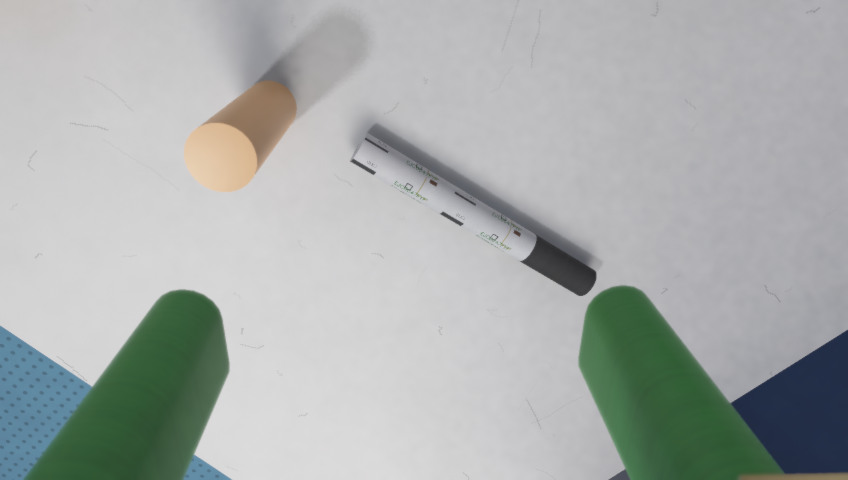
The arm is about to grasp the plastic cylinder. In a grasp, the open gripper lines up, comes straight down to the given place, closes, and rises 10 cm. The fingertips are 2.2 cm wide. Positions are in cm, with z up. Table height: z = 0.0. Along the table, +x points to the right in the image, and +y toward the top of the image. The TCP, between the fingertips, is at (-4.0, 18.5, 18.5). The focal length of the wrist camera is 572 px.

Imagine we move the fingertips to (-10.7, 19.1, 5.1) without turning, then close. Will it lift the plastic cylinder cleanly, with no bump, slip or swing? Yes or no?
Yes

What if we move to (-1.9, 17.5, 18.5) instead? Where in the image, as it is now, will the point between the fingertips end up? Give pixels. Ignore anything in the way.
(515, 378)

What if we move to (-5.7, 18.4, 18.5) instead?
(311, 342)

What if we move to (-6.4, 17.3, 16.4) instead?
(297, 330)

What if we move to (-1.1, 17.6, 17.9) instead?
(548, 354)

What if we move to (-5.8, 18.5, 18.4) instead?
(305, 336)

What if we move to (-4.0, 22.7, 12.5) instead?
(401, 55)

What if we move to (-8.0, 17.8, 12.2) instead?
(263, 233)

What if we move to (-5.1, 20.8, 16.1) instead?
(347, 174)
